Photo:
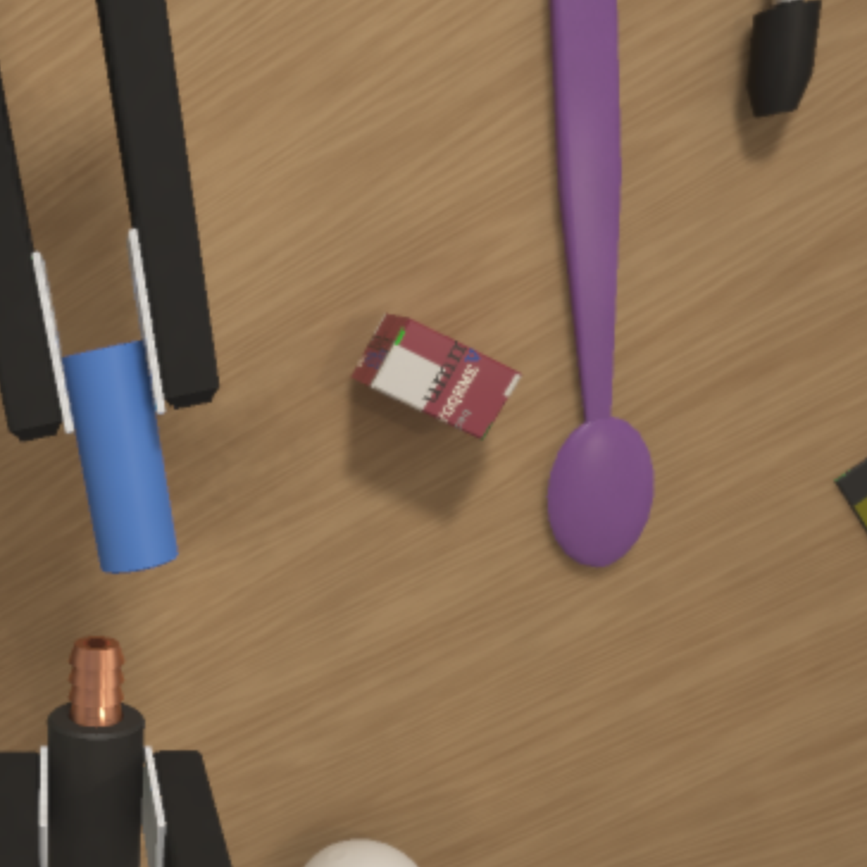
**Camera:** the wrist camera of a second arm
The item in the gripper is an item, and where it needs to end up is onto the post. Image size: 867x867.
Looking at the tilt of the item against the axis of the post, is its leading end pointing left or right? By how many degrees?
right, 11°

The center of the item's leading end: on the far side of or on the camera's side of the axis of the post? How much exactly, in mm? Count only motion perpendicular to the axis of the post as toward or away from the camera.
far side, 4.4 mm

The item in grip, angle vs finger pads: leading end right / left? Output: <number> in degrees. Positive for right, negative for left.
0

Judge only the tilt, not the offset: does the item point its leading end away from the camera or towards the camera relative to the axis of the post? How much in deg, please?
towards, 3°

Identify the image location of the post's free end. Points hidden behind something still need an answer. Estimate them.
(96, 643)

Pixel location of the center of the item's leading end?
(139, 563)

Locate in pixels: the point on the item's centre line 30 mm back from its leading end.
(103, 356)

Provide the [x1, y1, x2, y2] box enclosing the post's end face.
[74, 636, 119, 650]

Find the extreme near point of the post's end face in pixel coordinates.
(96, 650)

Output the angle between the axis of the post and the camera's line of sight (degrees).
71°

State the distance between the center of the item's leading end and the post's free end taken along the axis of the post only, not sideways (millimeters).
11.4 mm

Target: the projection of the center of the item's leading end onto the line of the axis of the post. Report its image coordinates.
(97, 570)

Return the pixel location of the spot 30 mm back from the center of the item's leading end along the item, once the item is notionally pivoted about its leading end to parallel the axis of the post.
(145, 352)

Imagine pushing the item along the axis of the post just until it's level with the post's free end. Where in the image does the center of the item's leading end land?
(137, 634)
